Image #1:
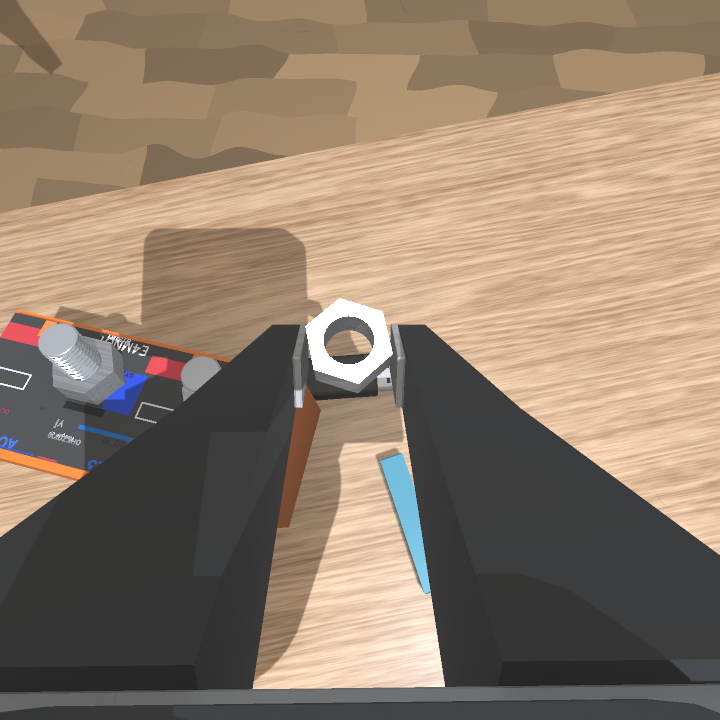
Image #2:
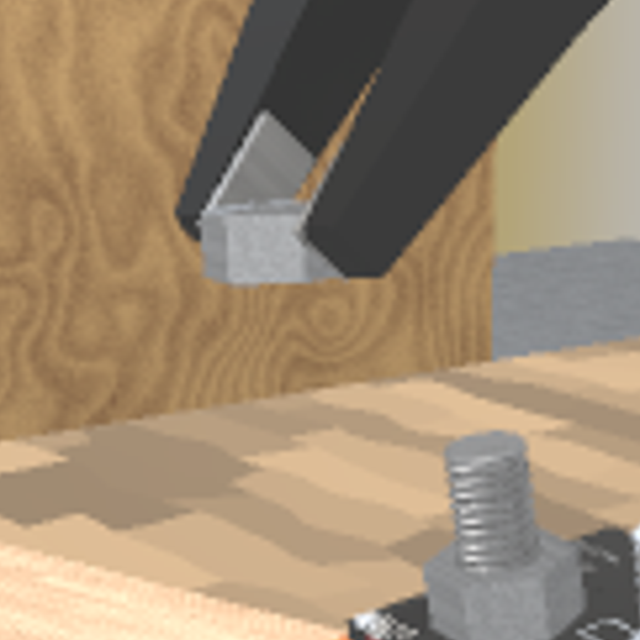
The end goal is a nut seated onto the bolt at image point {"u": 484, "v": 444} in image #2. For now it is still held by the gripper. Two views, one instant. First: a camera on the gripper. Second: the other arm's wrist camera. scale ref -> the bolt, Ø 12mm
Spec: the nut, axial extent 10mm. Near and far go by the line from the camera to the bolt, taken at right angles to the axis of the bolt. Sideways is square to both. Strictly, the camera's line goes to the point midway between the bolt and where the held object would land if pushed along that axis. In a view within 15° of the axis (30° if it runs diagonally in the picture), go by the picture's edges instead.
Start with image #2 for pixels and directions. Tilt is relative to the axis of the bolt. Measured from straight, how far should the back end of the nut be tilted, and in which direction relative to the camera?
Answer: 7.2°, toward the camera
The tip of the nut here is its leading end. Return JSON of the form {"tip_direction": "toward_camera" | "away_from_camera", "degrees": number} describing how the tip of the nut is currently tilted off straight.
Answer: {"tip_direction": "toward_camera", "degrees": 7.2}
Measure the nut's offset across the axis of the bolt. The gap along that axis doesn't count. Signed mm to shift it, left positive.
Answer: -25.7 mm
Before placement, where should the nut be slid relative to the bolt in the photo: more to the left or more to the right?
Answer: It should be slid more to the right.
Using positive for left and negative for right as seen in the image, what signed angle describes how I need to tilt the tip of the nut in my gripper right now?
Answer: -6.8°
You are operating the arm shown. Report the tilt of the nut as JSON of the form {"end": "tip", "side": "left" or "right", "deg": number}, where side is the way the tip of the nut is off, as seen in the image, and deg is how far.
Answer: {"end": "tip", "side": "left", "deg": 6.8}
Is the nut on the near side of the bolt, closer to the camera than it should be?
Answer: No
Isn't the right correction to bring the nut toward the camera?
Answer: Yes
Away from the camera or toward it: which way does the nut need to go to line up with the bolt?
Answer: toward
